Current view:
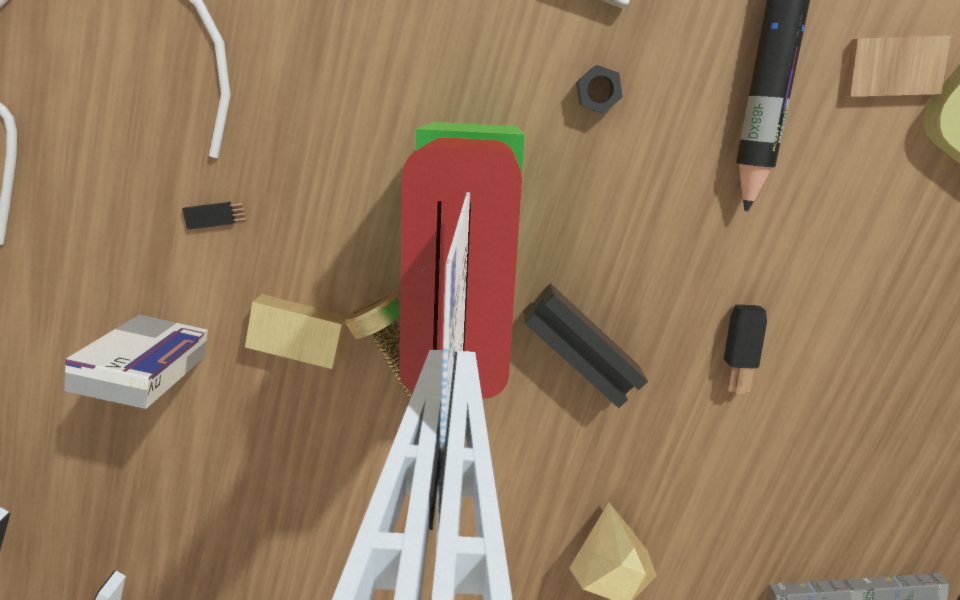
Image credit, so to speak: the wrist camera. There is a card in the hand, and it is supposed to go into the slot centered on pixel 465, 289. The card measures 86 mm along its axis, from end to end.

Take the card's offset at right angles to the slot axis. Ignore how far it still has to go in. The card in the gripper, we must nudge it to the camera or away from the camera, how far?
Away from the camera, 4.5 mm.
